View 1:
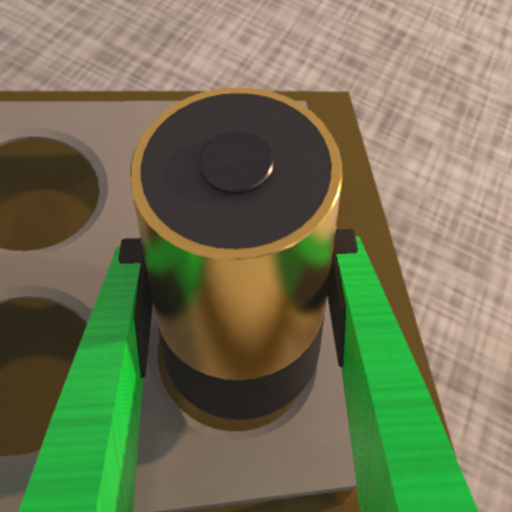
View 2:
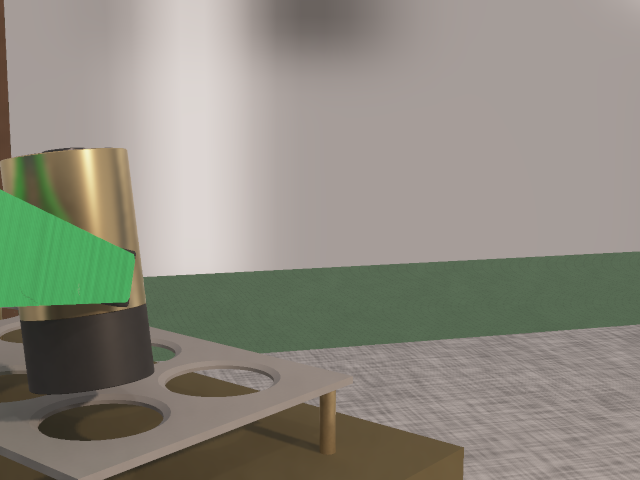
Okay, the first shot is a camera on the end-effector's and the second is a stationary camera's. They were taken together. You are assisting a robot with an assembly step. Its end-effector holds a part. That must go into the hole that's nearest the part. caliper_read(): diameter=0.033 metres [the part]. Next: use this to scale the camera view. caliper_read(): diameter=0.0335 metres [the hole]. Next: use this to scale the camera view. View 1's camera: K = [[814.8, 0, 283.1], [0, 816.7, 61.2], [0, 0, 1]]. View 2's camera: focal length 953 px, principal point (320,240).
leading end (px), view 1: (241,339)
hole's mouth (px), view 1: (234,351)
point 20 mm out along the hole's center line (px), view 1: (248,307)
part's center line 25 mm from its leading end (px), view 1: (240,280)
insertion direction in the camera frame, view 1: [-0.19, 0.69, 0.70]
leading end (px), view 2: (92,381)
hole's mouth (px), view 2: (101,415)
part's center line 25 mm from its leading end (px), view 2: (81,289)
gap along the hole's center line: 10.1 mm
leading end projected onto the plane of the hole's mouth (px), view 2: (94,417)
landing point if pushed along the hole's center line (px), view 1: (234,360)

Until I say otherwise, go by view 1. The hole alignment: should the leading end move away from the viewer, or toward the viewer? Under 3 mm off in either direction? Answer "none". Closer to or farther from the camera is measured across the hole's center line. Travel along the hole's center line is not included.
none

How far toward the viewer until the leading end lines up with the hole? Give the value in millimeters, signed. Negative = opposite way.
-2.1

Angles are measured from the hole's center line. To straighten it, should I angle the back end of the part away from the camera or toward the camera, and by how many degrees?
Away from the camera, 3 degrees

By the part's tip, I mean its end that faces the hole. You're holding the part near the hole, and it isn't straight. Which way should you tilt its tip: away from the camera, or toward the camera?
toward

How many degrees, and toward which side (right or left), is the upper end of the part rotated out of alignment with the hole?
9° to the left

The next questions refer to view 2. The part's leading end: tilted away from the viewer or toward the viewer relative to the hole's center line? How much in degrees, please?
8° toward

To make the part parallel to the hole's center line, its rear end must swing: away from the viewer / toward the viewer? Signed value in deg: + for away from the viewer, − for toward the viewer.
-8
